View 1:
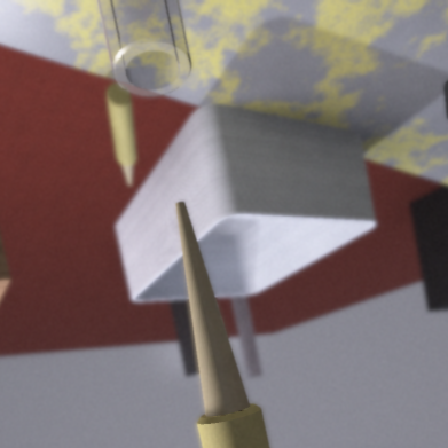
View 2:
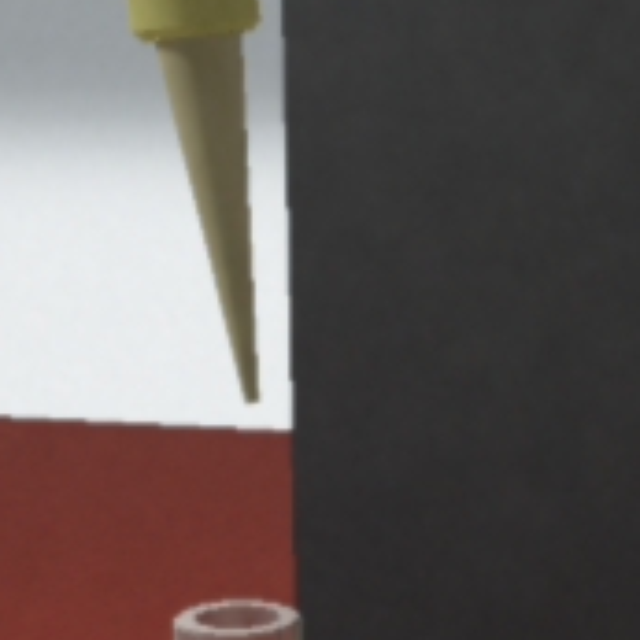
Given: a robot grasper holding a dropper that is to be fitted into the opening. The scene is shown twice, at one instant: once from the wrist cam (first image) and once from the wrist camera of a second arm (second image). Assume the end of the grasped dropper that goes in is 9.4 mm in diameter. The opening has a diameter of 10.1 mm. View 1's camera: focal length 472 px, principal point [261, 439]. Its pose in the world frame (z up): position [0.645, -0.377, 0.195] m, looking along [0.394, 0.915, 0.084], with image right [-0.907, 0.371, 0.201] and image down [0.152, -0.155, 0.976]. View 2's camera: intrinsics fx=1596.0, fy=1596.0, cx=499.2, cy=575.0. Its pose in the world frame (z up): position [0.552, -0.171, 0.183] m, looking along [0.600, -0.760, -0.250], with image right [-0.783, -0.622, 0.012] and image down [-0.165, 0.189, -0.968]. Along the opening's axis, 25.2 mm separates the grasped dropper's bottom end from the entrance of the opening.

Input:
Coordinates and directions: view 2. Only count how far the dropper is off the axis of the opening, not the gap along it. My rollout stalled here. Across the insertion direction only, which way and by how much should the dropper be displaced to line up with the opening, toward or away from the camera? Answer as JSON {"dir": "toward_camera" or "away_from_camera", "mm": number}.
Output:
{"dir": "toward_camera", "mm": 0.8}

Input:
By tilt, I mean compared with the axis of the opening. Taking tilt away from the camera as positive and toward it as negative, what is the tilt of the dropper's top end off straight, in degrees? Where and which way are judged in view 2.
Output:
-3.1°

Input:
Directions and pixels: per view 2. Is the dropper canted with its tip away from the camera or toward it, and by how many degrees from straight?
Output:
Tip away from the camera, 3.1°

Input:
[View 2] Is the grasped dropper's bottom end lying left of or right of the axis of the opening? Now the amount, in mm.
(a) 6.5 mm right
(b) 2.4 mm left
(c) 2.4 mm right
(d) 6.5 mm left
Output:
c

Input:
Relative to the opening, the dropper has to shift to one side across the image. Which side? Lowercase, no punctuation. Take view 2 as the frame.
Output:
left

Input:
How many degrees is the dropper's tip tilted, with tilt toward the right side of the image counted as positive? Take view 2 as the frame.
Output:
6.7°

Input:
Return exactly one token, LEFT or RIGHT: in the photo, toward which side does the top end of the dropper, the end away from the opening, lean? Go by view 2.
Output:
LEFT

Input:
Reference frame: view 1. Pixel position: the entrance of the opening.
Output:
[153, 71]

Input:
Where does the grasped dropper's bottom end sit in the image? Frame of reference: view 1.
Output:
[180, 202]

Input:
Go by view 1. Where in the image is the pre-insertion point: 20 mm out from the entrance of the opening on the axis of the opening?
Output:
[176, 180]

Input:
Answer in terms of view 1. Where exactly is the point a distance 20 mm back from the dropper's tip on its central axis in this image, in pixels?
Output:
[205, 311]

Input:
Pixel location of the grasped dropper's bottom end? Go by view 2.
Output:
[252, 402]

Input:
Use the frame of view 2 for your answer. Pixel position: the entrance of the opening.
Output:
[237, 617]

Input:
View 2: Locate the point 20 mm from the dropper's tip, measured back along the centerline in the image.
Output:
[225, 225]

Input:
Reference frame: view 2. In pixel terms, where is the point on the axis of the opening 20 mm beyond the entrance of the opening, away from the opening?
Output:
[232, 448]

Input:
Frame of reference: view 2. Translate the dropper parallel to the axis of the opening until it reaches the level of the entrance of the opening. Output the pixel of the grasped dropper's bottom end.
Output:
[258, 614]

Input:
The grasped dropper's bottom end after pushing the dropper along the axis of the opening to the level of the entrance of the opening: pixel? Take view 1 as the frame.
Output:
[150, 61]

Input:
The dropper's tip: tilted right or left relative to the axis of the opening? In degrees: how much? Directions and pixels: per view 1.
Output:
left, 1.2°
